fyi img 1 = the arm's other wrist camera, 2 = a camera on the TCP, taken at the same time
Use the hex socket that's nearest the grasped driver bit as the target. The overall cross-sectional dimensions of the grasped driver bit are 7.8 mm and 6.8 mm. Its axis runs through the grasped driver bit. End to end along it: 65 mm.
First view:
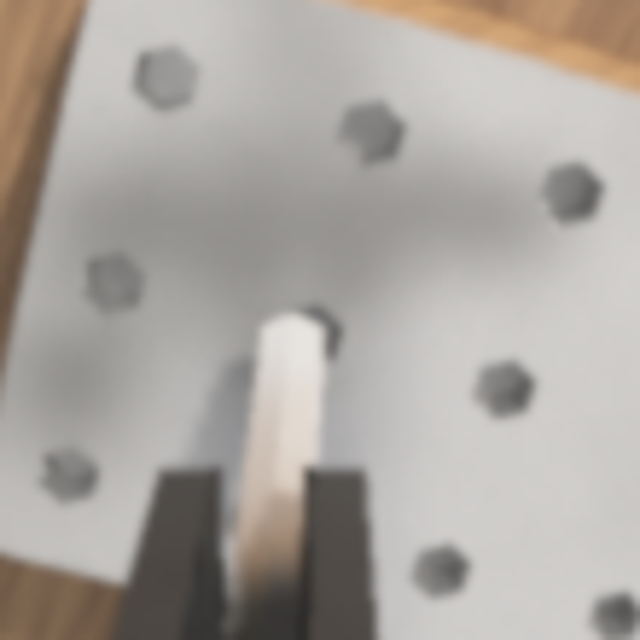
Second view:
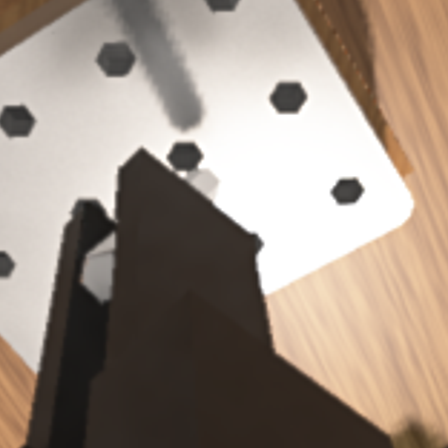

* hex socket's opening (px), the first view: (311, 335)
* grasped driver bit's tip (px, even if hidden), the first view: (293, 338)
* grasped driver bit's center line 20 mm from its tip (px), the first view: (281, 456)
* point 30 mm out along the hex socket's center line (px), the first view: (308, 416)
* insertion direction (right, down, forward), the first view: [0.00, -0.46, 0.89]
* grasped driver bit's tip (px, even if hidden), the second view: (204, 184)
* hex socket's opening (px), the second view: (185, 157)
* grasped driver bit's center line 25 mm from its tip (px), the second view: (175, 211)
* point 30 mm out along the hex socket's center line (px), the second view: (189, 229)
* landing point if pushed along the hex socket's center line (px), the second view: (201, 159)
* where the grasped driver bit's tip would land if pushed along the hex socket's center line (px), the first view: (295, 312)
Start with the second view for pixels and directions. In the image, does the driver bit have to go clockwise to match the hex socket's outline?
Yes.
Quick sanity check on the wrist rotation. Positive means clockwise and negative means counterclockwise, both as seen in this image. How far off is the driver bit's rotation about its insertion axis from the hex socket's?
-16°
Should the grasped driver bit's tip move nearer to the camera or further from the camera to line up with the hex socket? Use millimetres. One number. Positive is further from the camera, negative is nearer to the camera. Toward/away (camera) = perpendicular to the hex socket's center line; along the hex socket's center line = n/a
-0.9
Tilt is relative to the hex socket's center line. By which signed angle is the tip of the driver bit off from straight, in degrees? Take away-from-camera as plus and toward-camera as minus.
+18°
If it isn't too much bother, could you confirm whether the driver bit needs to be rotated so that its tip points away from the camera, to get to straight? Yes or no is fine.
No
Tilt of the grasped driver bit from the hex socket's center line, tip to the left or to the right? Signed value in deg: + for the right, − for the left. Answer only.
+13
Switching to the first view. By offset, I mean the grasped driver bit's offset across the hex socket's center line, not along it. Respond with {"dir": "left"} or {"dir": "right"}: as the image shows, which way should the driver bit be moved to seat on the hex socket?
{"dir": "right"}
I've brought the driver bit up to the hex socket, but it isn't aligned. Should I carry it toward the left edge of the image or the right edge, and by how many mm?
The right edge, 2.0 mm
